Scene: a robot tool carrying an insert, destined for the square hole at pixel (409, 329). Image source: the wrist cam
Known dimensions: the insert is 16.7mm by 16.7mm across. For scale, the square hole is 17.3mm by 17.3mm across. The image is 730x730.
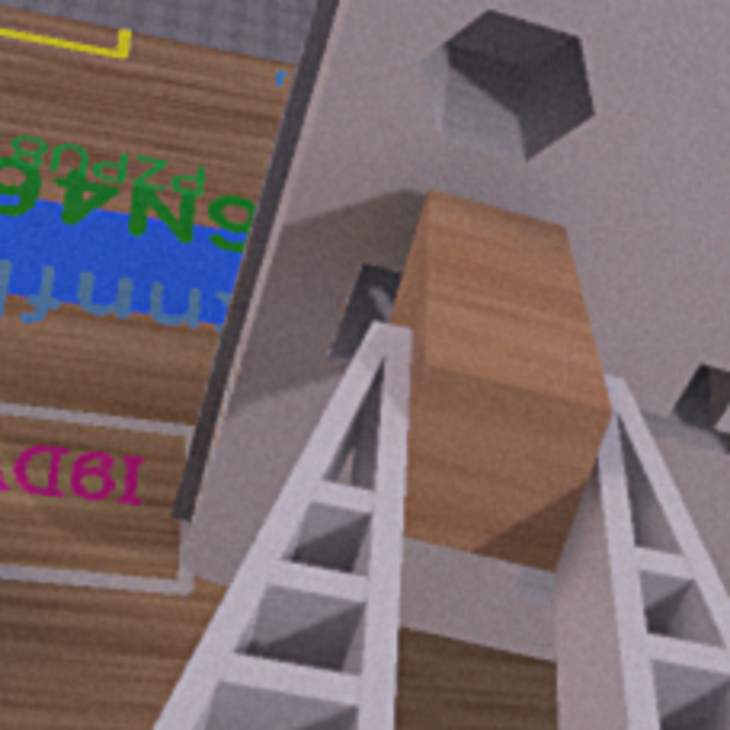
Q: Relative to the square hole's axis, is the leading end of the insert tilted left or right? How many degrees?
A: 2° left
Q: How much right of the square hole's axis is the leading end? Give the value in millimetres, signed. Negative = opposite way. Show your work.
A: Leading end at [476, 271], square hole at [409, 329]
Gap along the axis ≈ 6.0 mm
Pushed straight in, it lands at [479, 239]
Its miss has a component of 59.7 px right
Scale that way ≈ 7.96 px/mm
Offset = 59.7 / 7.96 = 7.5 mm
So: +7.5
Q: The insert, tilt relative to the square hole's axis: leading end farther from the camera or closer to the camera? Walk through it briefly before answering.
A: Leading end at [476, 271]
30 mm back along its center line: [485, 378]
If it were straight, that would be at [461, 463]
The difference has a component of 72.4 px closer to the camera
At about 6.71 px/mm, that's 72.4 / 6.71 = 10.8 mm
Its back end leans asin(10.8 / 30) = 21° that way, so its leading end points farther from the camera
So: farther
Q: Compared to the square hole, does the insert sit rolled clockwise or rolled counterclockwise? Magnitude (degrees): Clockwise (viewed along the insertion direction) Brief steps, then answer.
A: Across its leading end, its midline runs from [409, 253] to [543, 289]
Matched to the square hole, that would run from [409, 251] to [543, 291]
So it's rolled about 2° counterclockwise
So: 2° counterclockwise
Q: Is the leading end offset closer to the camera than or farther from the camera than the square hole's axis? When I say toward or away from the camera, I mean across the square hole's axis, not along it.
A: closer
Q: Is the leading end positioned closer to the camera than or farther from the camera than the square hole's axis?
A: closer
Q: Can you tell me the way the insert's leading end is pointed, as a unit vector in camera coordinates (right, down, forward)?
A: [-0.03, -0.36, 0.93]
